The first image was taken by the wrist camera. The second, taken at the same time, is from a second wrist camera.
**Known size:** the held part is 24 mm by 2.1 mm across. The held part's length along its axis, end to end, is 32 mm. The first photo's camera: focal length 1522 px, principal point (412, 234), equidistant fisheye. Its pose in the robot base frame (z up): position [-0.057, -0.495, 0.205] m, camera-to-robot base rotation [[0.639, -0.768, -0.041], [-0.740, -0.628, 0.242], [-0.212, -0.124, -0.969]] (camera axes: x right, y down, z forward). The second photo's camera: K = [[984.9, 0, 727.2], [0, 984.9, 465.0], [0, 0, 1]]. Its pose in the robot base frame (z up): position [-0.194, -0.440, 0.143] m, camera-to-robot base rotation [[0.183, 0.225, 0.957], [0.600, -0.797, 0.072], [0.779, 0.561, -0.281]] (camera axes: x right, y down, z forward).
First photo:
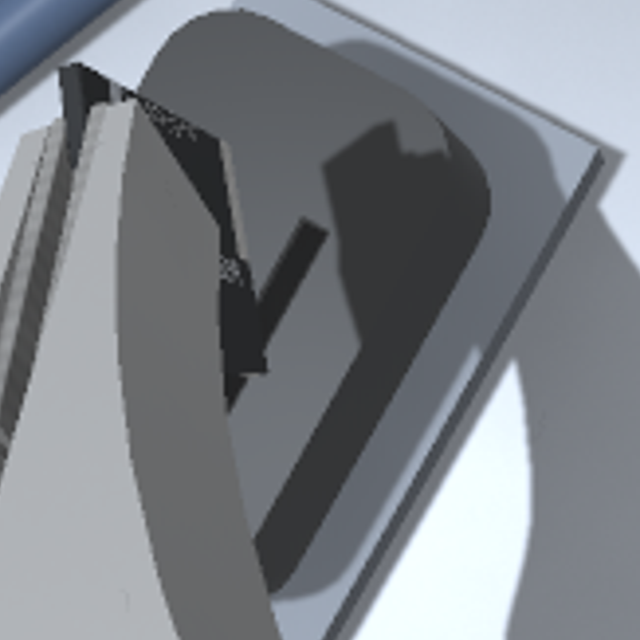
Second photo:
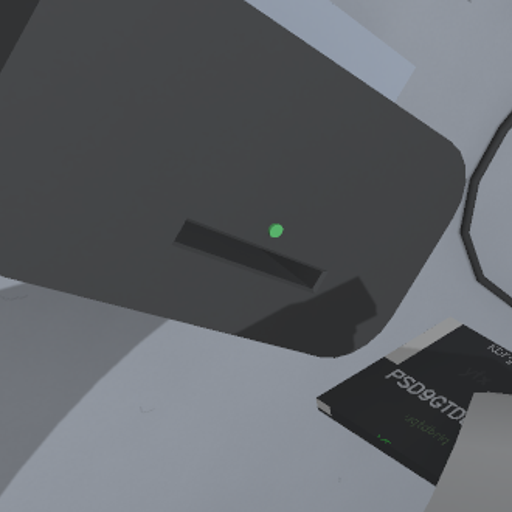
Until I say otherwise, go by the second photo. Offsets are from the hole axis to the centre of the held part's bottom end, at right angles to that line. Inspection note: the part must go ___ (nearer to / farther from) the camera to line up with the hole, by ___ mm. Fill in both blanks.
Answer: Nearer to, 7 mm

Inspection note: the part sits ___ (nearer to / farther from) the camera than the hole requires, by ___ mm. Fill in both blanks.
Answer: Farther from, 7 mm

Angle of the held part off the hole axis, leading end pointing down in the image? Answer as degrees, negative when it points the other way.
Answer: 5.4

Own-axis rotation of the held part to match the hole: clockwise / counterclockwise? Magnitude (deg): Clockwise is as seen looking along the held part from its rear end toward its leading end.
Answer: 42.1 degrees clockwise

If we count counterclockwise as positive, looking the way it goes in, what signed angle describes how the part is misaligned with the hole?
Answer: 42.1°
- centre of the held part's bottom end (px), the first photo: (239, 260)
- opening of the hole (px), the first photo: (261, 322)
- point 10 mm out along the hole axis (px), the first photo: (233, 315)
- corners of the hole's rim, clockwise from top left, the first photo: (303, 220), (325, 233), (220, 422), (199, 409)
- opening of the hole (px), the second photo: (256, 259)
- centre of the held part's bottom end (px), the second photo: (386, 360)
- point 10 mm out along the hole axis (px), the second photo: (304, 296)
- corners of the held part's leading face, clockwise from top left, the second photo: (314, 397), (449, 315), (449, 327), (316, 409)
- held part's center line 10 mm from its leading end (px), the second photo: (440, 393)
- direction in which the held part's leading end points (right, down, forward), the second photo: [-0.83, -0.48, 0.29]
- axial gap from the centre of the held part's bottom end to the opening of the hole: 21 mm
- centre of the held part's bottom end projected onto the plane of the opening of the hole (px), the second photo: (284, 280)
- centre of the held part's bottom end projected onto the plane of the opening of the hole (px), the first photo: (300, 280)
